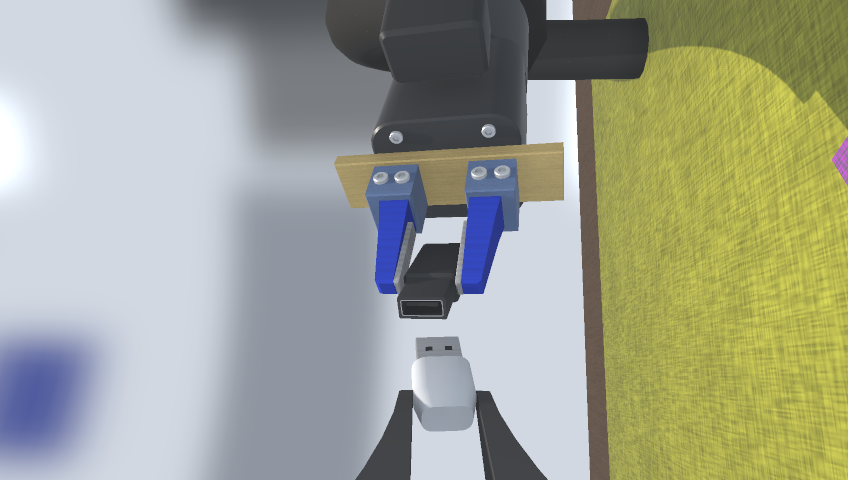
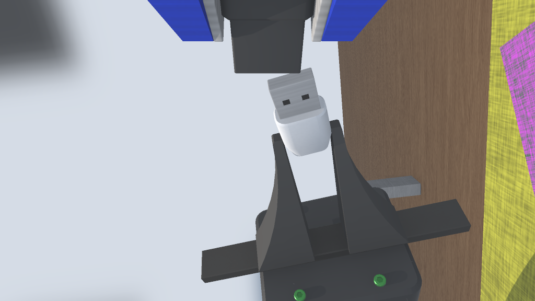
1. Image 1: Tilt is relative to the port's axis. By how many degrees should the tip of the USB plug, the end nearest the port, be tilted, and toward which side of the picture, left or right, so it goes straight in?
15.7° to the right

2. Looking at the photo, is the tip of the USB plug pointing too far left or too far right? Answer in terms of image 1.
It's pointing too far left.

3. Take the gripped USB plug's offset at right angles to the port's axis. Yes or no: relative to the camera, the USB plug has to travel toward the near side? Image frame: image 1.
Yes

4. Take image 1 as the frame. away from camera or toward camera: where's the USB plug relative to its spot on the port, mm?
away from camera, 3.0 mm

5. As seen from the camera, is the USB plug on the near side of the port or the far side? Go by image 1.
far

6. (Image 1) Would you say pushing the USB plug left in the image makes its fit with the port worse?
No

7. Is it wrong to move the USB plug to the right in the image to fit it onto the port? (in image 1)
Yes

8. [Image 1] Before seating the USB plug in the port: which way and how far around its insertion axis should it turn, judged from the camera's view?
counterclockwise 6.3°
